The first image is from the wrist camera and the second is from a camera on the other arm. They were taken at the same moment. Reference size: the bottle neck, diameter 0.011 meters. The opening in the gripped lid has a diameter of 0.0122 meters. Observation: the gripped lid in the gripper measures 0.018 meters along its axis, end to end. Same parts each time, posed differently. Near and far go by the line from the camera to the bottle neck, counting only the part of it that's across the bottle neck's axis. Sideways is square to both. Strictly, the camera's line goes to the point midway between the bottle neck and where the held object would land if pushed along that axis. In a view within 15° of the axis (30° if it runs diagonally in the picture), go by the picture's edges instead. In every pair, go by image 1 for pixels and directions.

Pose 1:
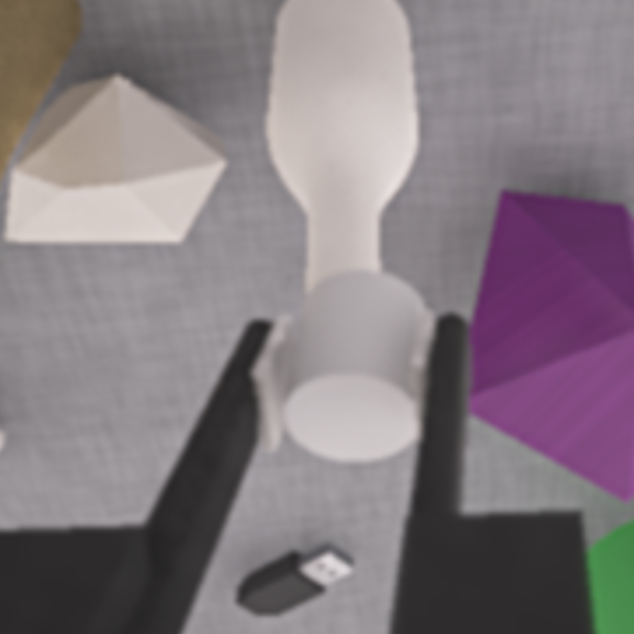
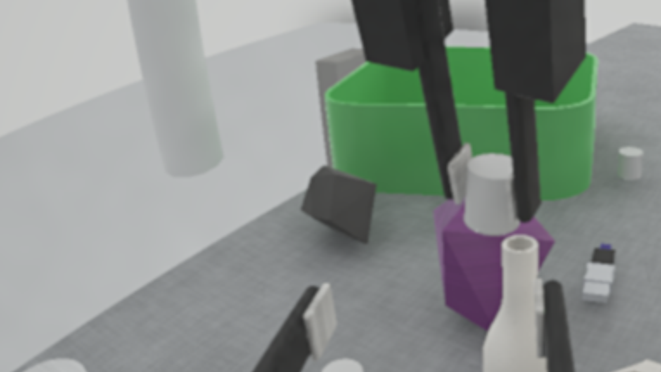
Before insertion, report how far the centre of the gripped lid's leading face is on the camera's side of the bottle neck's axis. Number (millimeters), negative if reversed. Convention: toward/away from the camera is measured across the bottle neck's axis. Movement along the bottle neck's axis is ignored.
11
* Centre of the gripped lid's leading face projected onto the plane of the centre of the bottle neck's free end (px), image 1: (363, 252)

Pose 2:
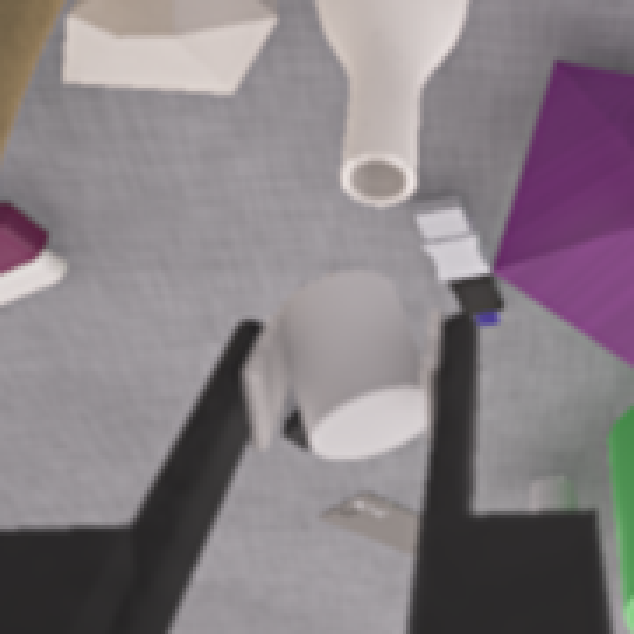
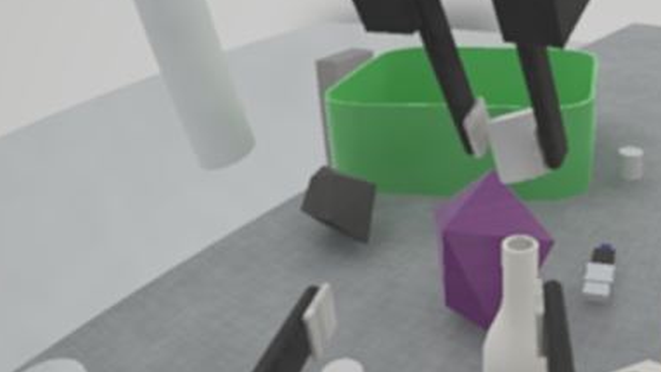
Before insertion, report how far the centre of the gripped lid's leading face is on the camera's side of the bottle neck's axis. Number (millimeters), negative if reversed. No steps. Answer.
2
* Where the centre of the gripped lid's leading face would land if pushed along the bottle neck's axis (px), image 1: (349, 168)

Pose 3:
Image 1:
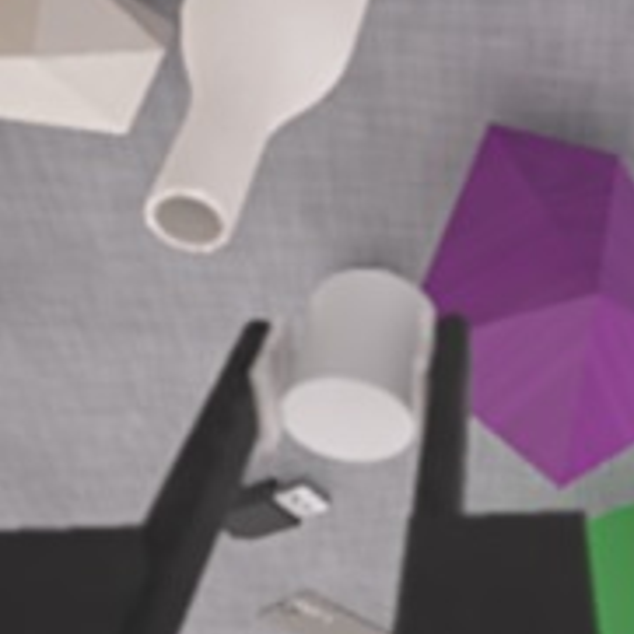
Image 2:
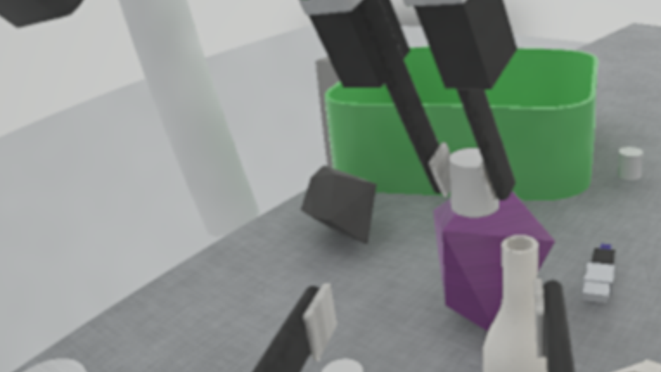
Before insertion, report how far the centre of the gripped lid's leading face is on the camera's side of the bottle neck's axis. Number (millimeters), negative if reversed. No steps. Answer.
-4
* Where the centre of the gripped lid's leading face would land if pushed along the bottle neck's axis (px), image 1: (377, 295)

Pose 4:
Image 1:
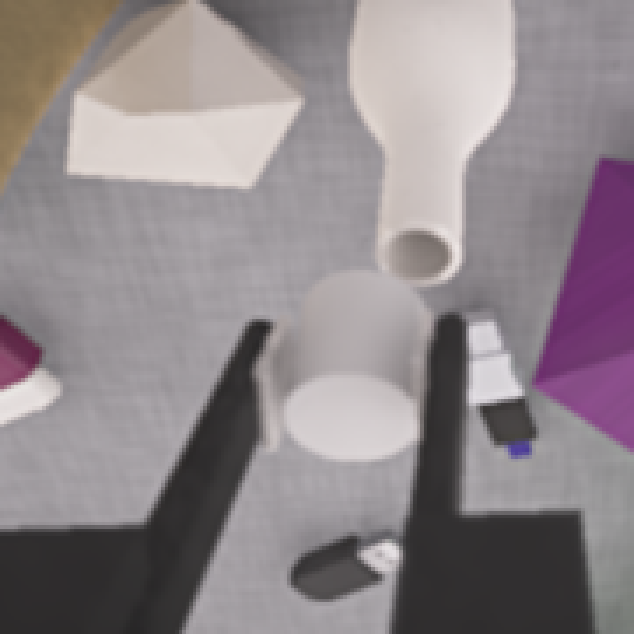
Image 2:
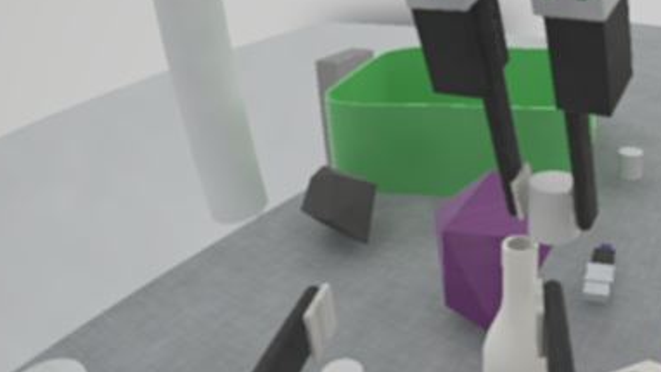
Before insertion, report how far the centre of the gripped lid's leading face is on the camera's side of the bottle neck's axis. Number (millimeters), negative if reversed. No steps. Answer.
-10
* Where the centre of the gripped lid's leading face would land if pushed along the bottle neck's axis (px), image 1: (365, 306)
